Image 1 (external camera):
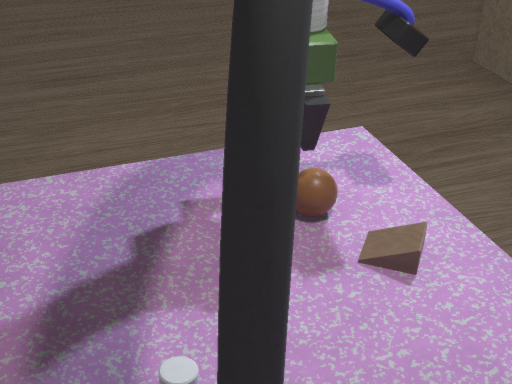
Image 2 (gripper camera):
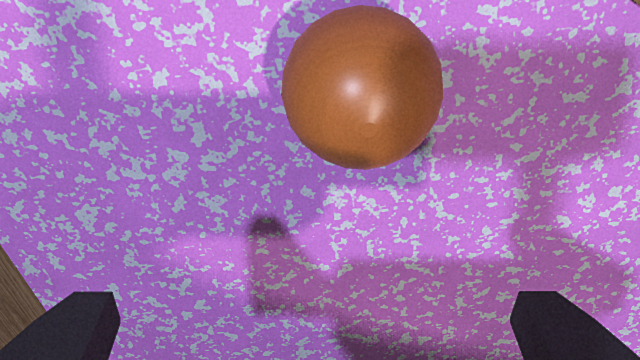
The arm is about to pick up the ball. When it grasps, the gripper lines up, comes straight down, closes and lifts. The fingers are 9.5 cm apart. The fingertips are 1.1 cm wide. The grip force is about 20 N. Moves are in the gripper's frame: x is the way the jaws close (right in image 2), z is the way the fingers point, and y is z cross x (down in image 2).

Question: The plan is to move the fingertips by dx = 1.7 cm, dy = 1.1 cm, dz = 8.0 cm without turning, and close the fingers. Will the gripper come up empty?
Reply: Yes.
